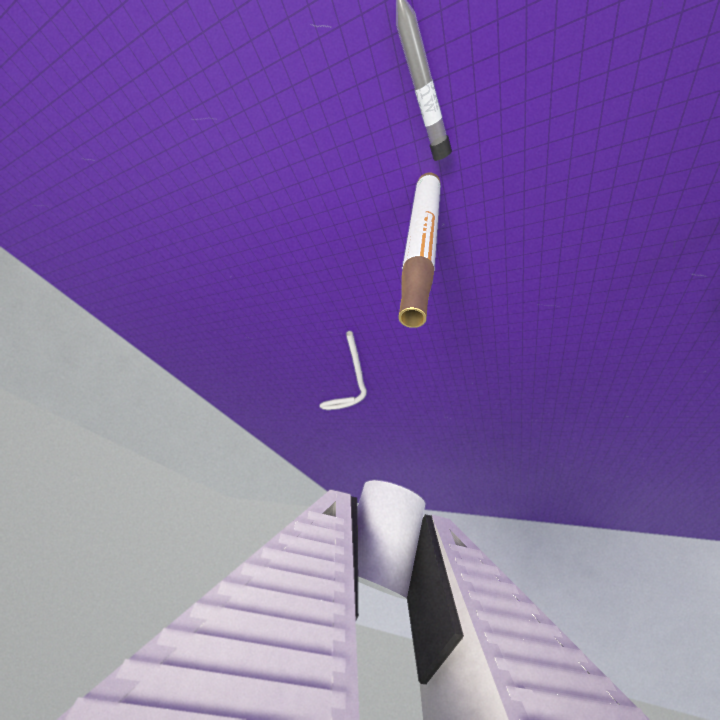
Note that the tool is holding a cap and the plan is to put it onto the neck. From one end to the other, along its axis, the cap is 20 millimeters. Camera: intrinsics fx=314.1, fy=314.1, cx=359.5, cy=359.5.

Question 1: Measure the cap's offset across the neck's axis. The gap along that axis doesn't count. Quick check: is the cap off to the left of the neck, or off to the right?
It's off to the right.
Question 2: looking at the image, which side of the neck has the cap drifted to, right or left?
right
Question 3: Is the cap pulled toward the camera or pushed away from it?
pulled
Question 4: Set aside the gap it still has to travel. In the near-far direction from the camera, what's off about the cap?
It's too near the camera.
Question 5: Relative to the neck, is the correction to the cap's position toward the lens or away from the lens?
Away from the lens
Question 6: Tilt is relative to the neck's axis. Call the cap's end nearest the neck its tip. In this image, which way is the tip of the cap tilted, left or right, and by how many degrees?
Right, 8 degrees
